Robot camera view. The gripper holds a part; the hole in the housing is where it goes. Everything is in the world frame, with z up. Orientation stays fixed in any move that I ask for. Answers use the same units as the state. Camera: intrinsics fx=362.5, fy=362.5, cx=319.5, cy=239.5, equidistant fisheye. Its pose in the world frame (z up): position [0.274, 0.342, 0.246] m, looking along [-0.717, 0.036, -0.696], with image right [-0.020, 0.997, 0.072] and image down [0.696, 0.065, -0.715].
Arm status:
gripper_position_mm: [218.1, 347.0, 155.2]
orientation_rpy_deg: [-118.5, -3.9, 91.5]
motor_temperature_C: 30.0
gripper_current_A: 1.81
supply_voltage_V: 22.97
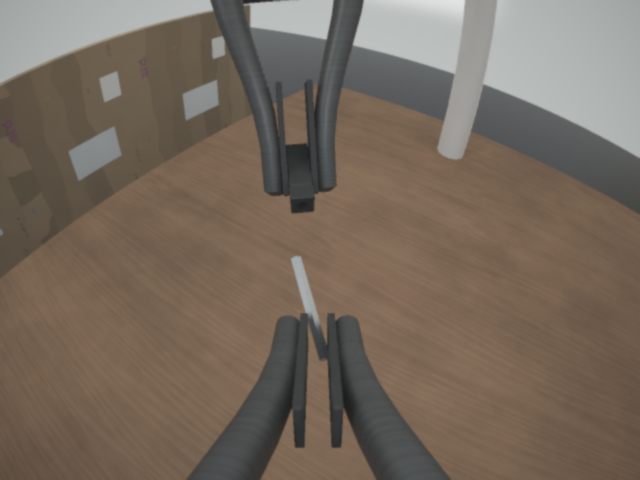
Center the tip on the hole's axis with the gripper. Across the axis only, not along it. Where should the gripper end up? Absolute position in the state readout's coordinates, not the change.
[217.7, 351.0, 156.0]
